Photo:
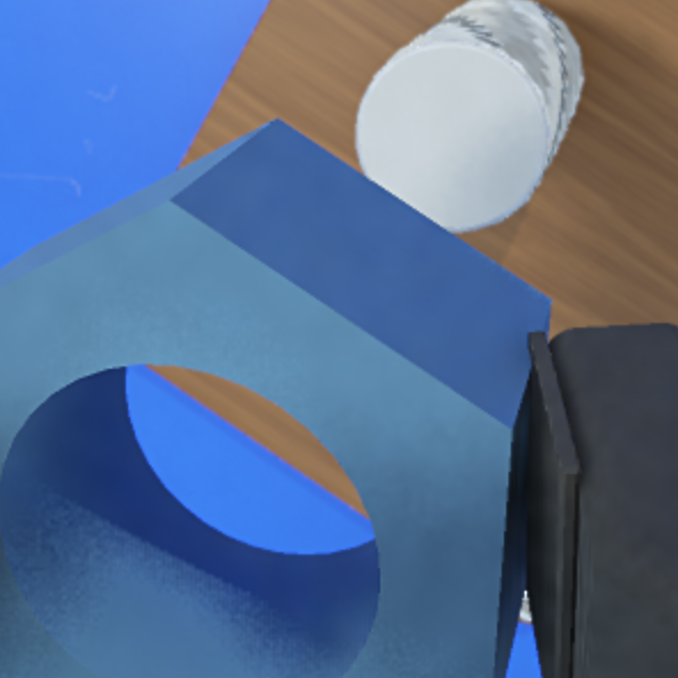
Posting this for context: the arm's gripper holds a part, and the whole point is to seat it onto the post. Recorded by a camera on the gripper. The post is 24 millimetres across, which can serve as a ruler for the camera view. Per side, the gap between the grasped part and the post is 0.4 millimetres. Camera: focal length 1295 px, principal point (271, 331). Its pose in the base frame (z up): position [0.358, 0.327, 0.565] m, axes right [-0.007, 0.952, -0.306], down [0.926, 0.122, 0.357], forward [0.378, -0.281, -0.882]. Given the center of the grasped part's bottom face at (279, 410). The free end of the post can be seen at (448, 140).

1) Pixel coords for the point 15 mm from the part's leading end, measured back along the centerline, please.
(211, 508)

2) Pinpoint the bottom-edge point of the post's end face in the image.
(444, 228)

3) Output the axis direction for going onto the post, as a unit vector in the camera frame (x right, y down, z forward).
[0.31, -0.36, 0.88]

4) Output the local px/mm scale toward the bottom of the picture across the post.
8.3

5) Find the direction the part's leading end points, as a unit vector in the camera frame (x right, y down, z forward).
[0.30, -0.37, 0.88]

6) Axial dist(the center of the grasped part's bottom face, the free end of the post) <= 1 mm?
no

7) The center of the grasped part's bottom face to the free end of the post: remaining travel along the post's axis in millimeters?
66.3 mm

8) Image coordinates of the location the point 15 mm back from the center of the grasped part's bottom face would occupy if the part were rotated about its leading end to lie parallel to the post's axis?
(209, 505)

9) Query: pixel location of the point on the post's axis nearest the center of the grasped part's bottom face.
(280, 346)

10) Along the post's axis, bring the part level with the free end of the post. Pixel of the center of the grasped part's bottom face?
(445, 182)

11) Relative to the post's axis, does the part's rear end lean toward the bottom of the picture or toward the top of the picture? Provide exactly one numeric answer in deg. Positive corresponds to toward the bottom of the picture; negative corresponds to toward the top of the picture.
1

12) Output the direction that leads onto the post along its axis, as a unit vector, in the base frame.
[0.00, 0.00, -1.00]

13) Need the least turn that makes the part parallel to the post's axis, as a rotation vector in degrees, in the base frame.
[1, -1, 0]

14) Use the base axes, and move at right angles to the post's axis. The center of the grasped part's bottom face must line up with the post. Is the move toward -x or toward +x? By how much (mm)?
5.2 mm -x

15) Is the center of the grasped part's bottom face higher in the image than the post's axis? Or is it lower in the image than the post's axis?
lower

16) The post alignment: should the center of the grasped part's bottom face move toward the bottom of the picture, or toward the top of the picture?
up
